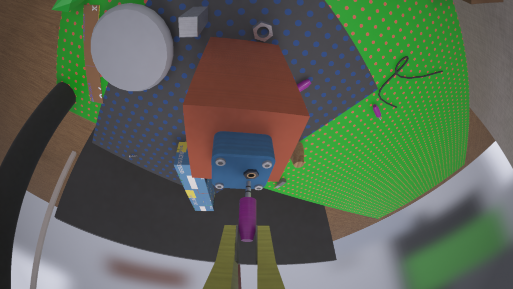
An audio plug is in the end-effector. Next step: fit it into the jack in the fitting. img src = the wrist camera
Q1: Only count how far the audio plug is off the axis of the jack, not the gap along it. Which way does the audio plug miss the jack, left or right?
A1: left
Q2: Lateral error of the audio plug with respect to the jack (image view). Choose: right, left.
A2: Left
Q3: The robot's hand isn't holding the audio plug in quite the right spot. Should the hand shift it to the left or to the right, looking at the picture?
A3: It should shift it to the right.
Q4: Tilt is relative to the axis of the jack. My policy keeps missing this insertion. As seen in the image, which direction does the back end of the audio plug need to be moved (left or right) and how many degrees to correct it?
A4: Right, 4 degrees
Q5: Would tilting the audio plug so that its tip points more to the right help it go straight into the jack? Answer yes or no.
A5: no
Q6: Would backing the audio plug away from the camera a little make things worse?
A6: Yes
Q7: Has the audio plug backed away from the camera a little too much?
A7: Yes
